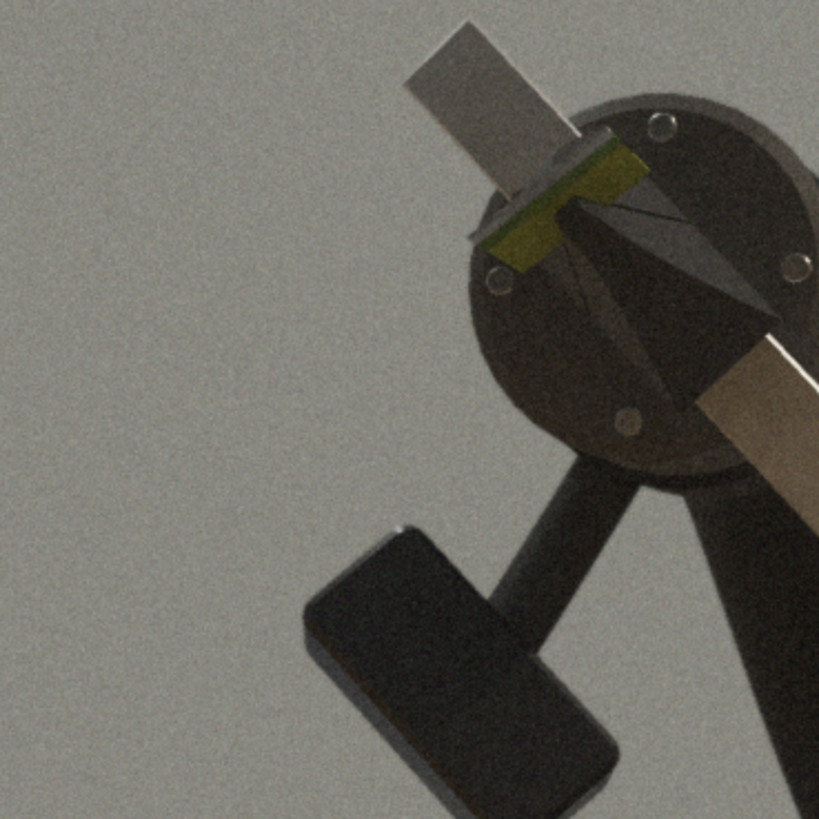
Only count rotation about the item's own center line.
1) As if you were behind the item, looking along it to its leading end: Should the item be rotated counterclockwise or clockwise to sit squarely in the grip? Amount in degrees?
clockwise, 6°

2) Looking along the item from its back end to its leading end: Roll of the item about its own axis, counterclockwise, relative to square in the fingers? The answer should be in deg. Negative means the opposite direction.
6
